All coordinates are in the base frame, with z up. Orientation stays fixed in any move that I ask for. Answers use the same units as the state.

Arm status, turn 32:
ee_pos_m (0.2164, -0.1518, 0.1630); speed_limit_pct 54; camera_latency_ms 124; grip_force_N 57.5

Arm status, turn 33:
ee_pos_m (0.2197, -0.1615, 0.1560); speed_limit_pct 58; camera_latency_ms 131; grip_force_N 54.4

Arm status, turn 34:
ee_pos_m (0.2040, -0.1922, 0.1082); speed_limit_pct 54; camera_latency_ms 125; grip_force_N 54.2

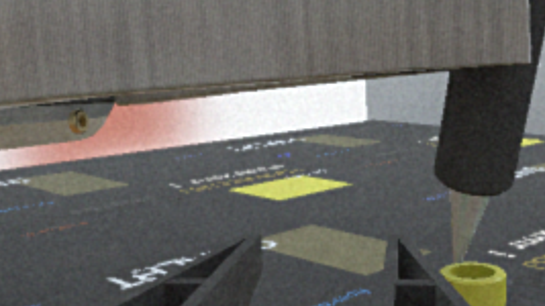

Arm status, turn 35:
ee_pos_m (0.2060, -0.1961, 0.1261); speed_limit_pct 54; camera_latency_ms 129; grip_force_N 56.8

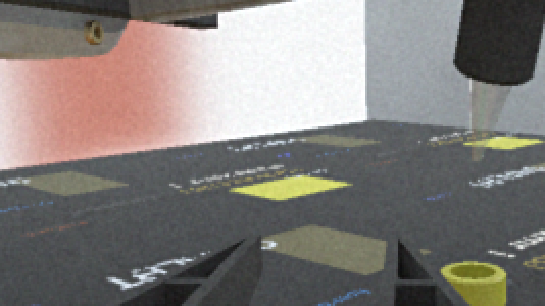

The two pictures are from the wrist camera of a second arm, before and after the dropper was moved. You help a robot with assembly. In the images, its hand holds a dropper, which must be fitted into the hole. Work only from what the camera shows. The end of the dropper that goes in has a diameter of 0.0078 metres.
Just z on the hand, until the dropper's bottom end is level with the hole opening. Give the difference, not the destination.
(0.0000, 0.0000, -0.0190)
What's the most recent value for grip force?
56.8 N
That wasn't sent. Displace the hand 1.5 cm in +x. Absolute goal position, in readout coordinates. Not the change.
(0.2210, -0.1961, 0.1261)
